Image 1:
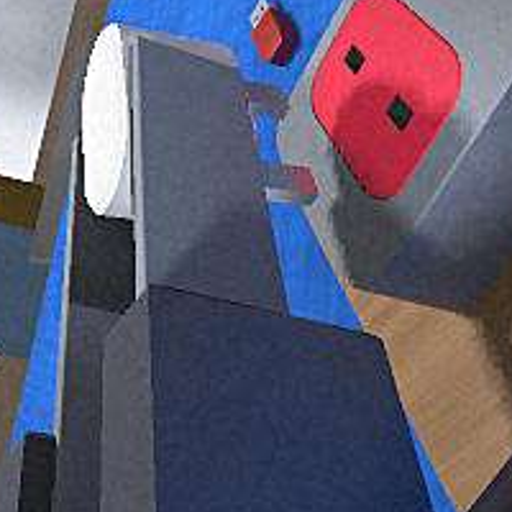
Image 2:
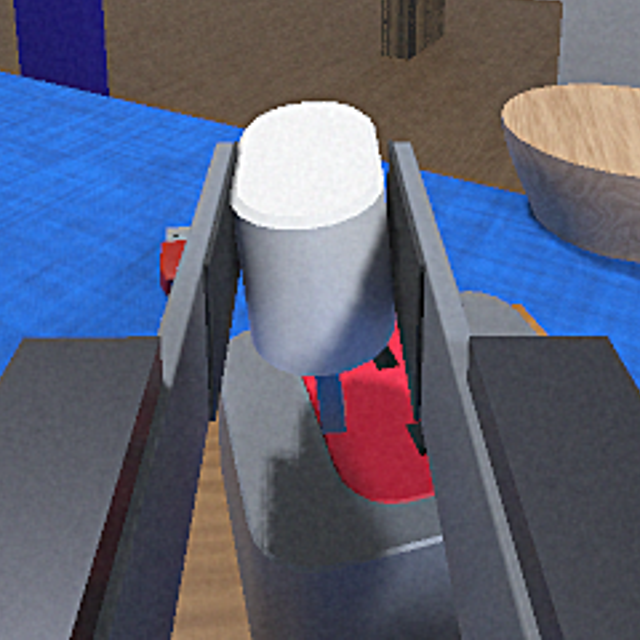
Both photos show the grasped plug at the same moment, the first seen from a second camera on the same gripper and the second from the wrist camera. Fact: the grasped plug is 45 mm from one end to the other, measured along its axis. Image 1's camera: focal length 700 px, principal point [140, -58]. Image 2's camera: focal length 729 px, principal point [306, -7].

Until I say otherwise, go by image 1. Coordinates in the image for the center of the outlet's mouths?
[375, 84]
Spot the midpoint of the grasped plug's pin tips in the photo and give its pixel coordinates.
[297, 143]
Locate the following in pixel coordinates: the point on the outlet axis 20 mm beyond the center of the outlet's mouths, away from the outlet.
[298, 58]
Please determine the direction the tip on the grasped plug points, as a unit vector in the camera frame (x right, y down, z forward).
[0.94, 0.22, 0.25]
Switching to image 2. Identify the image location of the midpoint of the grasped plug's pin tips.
[332, 369]
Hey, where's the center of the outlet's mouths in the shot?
[402, 394]
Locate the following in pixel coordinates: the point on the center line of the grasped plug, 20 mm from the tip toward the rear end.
[320, 276]
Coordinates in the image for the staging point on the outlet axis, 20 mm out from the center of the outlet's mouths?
[404, 305]
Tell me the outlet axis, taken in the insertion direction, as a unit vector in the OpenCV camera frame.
[0.01, 0.98, 0.22]
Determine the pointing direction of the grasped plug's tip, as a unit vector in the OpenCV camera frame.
[0.11, 0.96, 0.27]
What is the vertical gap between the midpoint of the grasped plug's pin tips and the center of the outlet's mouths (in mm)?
13.7
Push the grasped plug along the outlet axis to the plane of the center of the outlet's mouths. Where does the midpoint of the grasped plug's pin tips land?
[332, 432]
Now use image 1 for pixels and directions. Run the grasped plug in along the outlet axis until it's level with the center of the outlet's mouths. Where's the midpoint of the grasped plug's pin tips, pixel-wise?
[350, 159]
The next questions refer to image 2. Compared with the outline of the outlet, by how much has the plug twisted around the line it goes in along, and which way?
Clockwise, 15.3°.
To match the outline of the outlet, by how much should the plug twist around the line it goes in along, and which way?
Anticlockwise, 15.3°.
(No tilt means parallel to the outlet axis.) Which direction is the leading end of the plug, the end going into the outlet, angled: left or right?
right
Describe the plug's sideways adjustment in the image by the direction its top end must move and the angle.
Right, 5.5°
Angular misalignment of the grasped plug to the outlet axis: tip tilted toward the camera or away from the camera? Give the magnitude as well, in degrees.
4.1° away
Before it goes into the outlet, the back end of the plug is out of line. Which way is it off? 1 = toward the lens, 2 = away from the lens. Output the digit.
1
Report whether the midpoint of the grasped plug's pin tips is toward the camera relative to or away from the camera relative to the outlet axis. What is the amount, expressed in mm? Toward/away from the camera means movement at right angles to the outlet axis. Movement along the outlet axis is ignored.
10.8 mm toward
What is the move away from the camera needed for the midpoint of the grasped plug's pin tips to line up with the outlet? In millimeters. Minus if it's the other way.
10.8
